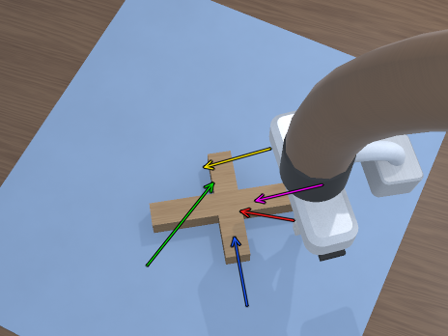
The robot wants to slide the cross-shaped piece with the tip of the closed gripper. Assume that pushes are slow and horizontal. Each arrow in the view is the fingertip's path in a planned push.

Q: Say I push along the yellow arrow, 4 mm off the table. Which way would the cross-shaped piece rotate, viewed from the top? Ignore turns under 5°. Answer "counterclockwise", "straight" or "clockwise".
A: counterclockwise
